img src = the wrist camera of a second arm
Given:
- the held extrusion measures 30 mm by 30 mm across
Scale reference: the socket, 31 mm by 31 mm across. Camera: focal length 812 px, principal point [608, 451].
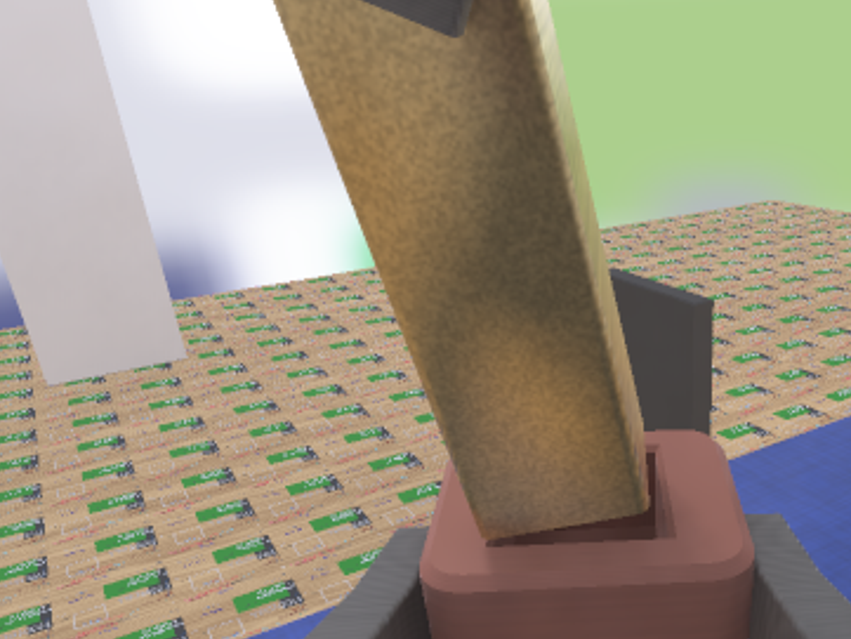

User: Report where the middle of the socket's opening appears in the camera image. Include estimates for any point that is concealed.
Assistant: [581, 490]
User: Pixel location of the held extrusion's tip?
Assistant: [566, 475]
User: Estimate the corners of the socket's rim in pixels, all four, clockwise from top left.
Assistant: [506, 454], [655, 447], [669, 534], [493, 542]
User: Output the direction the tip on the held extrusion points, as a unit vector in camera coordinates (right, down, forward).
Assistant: [0.21, 0.81, 0.54]
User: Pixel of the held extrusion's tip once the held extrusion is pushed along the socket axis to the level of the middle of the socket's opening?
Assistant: [568, 501]
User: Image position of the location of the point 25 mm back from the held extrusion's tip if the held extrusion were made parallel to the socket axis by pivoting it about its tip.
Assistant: [557, 350]
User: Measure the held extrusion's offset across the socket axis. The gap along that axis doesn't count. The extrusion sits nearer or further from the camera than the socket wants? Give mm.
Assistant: Nearer, 3.3 mm.
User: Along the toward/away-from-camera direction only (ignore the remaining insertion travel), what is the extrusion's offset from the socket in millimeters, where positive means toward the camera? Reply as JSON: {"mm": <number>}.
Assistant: {"mm": 3.3}
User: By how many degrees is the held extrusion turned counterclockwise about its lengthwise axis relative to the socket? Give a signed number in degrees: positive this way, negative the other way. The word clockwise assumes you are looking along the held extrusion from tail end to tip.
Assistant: -2
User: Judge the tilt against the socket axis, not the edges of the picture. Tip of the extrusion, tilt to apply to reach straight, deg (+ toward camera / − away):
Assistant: 3°
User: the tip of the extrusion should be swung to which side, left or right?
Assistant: left
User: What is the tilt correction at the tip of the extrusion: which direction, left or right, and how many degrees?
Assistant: Left, 10°
